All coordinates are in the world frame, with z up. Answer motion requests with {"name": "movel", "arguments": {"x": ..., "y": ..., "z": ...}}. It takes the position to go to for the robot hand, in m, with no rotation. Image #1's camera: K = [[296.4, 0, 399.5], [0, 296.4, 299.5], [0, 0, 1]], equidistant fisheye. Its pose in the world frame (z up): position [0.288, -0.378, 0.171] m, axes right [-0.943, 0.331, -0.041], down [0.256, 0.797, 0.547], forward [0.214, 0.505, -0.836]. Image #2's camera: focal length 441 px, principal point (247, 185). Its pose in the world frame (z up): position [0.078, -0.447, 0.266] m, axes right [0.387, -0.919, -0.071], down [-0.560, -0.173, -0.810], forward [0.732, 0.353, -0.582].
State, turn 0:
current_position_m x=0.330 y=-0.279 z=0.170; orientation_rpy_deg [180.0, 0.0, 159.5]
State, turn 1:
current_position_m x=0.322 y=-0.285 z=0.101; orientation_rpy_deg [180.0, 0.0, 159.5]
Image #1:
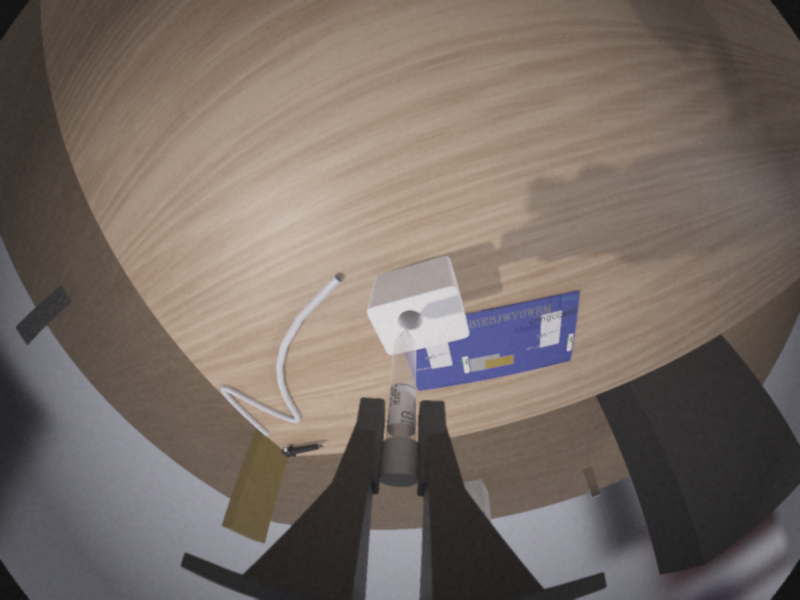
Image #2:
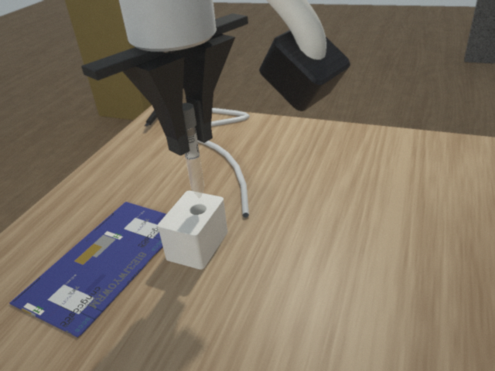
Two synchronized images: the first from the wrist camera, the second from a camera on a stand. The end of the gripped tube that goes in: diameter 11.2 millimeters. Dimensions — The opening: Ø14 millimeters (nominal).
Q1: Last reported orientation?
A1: [180.0, 0.0, 159.5]
